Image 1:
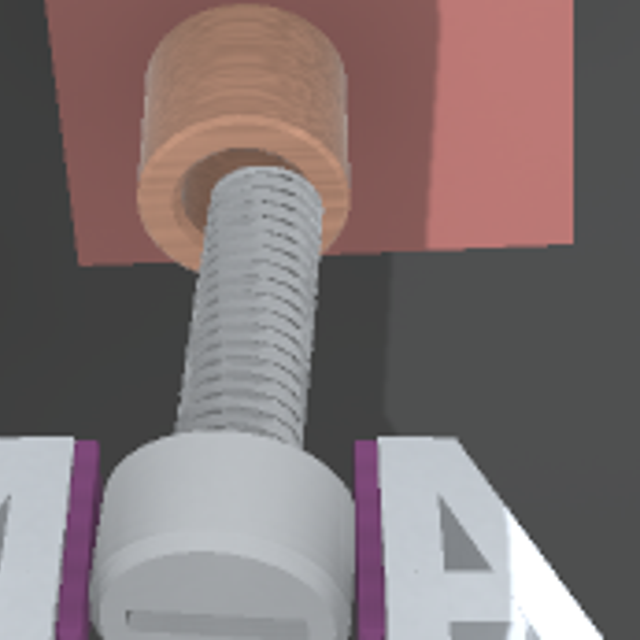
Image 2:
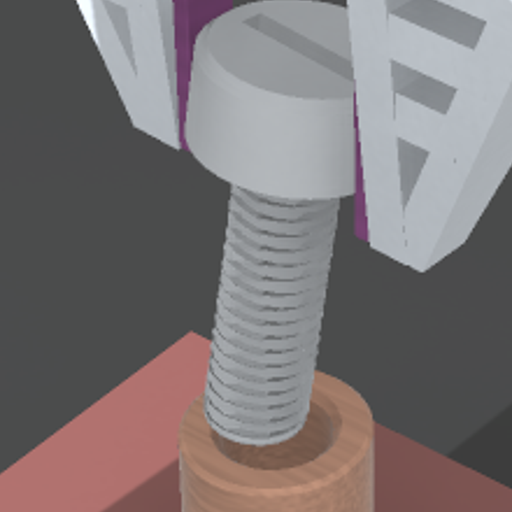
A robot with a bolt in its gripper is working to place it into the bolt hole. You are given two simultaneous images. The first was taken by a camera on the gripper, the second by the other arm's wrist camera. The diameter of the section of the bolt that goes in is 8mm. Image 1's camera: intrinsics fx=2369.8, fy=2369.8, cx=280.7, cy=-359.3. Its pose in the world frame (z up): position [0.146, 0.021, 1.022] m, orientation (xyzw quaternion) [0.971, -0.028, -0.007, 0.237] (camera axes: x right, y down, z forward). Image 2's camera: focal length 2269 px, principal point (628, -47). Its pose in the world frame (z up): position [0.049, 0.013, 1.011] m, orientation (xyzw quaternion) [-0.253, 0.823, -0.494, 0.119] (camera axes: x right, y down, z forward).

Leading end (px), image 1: (266, 203)
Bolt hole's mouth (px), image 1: (243, 203)
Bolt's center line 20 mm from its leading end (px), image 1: (238, 448)
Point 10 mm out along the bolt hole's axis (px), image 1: (241, 307)
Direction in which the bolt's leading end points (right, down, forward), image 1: [0.08, -0.55, 0.83]
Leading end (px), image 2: (255, 413)
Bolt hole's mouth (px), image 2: (276, 425)
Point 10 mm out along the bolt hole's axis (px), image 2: (273, 319)
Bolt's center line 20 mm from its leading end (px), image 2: (286, 193)
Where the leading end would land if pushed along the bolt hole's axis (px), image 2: (255, 420)
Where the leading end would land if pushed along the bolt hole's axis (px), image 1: (266, 197)

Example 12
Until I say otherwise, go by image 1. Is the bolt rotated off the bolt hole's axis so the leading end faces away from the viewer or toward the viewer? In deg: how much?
Toward, 6°

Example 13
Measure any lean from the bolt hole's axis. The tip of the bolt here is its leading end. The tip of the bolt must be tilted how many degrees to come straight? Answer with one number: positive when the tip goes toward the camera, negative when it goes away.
-6°

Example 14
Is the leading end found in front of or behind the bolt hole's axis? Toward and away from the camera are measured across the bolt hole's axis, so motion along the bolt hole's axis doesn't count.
In front

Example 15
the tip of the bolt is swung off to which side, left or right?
right

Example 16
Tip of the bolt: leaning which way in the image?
Right

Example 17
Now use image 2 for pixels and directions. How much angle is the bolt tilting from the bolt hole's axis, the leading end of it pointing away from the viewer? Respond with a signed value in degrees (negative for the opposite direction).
-1

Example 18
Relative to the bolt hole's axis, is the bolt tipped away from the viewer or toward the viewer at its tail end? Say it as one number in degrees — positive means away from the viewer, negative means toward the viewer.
1

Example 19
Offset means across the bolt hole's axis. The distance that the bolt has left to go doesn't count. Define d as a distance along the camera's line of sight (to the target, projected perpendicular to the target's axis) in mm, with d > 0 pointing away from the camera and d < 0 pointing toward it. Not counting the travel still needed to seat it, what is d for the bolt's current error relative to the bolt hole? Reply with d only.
0.7
